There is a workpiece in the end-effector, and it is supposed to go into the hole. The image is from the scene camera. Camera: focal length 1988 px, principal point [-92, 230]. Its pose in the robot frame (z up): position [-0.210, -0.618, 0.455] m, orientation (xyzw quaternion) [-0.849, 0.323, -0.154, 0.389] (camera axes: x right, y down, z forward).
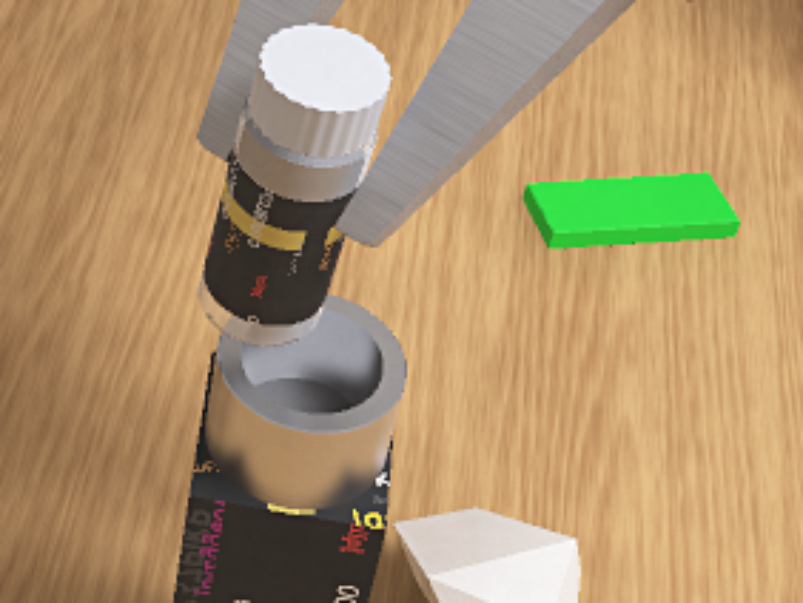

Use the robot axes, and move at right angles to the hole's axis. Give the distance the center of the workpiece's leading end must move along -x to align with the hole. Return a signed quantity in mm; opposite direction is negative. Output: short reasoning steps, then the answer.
Move right ≈ 13.6 mm, along [0.54, -0.84, 0.00]
Move farther from the camera ≈ 1.9 mm, along [0.84, 0.54, 0.10]
x: 13.6 × 0.54 + 1.9 × 0.84 = 8.9 mm
So: -8.9
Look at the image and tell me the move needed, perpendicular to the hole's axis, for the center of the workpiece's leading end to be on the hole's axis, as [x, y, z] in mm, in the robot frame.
[8.9, -10.4, 0.1]
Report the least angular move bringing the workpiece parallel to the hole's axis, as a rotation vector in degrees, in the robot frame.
[-3, -2, 0]
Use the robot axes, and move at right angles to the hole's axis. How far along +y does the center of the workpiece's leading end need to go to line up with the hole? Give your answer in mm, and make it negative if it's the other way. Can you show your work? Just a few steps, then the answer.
Move right ≈ 13.6 mm, along [0.54, -0.84, 0.00]
Move farther from the camera ≈ 1.9 mm, along [0.84, 0.54, 0.10]
y: 13.6 × -0.84 + 1.9 × 0.54 = -10.4 mm
So: -10.4
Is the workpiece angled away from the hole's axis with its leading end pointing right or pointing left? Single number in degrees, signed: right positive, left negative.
-4
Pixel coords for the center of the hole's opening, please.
[311, 358]
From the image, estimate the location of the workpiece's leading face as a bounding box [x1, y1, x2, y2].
[206, 267, 309, 345]
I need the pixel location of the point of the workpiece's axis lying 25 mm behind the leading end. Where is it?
[280, 226]
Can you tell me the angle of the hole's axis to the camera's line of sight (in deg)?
42
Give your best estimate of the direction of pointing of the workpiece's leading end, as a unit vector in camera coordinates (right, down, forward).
[-0.06, 0.68, 0.73]
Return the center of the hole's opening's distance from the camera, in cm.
45.1 cm
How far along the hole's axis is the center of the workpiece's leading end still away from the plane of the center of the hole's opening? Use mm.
15.9 mm
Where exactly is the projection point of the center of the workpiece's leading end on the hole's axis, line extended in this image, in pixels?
[321, 311]
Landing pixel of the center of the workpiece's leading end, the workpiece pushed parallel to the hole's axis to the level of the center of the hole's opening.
[249, 353]
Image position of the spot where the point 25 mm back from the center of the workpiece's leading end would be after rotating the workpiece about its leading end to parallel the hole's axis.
[271, 225]
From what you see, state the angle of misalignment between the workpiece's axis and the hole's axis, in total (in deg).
4
